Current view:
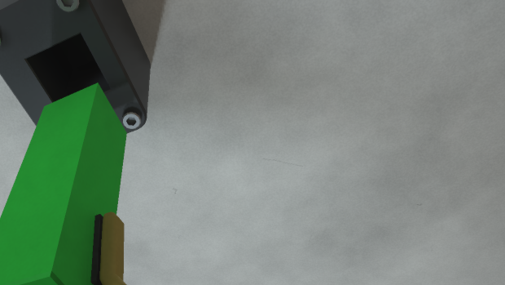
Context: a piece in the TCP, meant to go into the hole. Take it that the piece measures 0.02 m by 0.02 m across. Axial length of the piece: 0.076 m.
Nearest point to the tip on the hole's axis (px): (64, 86)
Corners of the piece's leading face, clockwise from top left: (47, 106), (97, 84), (124, 131), (77, 149)
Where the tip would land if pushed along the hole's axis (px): (89, 106)
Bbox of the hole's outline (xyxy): [25, 33, 110, 110]

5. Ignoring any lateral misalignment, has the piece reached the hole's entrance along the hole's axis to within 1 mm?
No
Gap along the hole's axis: 8.1 mm
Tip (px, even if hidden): (86, 118)

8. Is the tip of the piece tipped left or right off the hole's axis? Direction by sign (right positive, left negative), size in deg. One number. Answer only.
0

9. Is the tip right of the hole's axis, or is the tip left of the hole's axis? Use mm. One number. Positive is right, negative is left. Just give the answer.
9.5

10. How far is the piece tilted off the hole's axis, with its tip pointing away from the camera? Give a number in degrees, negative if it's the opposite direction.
0

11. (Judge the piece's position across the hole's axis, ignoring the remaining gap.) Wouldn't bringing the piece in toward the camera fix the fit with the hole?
Yes

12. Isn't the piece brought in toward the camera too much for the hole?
No
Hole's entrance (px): (69, 74)
